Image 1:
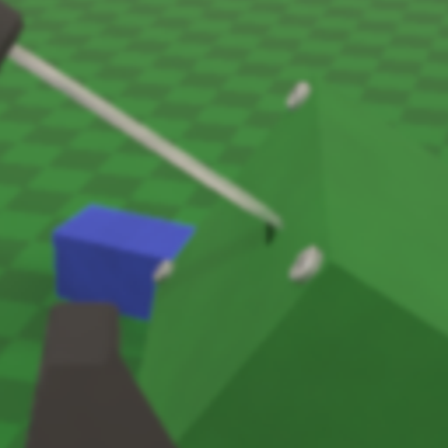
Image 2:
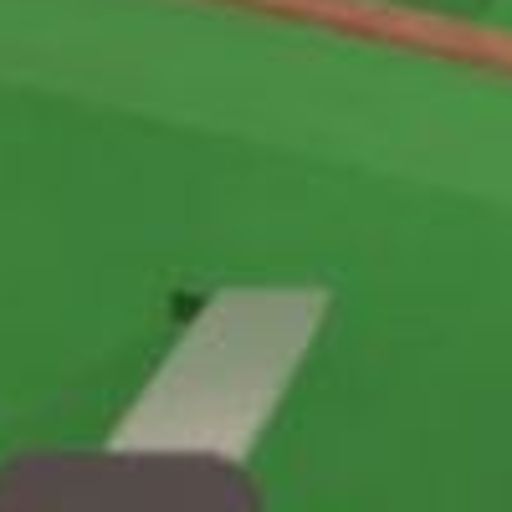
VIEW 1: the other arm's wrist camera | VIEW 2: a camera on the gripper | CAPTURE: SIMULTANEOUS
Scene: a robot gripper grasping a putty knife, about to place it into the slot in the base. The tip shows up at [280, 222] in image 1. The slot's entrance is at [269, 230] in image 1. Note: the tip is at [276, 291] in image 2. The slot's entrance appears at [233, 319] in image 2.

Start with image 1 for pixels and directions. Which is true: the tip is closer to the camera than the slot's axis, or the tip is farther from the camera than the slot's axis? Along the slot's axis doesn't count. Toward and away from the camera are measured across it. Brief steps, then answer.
Image 1: tip at [280, 222], slot at [269, 230]
Image 2: tip at [276, 291], slot at [233, 319]
Let g be the gap along the axis, d the offset away from image 1's camera, and s the offset downward in image 1
s ≈ -2.4 mm
In image 1 it looks -0.9 mm out along the axis: 0.97 g + 0.25 d = -0.9
In image 2 it looks 2.0 mm across the axis (right is positive): -0.73 d + 0.68 s = 2.0
Solving: g = 0.4 mm, d = -5.0 mm
Final answer: Closer
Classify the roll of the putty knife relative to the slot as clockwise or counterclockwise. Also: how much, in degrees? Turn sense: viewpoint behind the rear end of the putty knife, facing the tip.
14 deg counterclockwise
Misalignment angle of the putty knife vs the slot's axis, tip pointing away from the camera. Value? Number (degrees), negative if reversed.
0
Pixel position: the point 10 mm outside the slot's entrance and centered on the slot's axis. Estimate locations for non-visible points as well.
[230, 204]
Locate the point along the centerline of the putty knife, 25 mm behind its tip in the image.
[177, 156]
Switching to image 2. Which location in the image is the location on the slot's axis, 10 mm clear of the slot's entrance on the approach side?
[214, 349]
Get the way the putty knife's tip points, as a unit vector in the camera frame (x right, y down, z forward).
[0.02, -0.39, 0.92]
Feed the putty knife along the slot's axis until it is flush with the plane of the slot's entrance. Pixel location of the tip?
[277, 290]
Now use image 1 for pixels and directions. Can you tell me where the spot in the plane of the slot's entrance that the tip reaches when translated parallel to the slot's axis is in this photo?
[281, 223]
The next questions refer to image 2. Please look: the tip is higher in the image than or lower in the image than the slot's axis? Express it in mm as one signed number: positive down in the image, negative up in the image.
-3.0
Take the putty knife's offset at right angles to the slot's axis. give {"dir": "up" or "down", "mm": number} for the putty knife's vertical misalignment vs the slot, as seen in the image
{"dir": "up", "mm": 3.0}
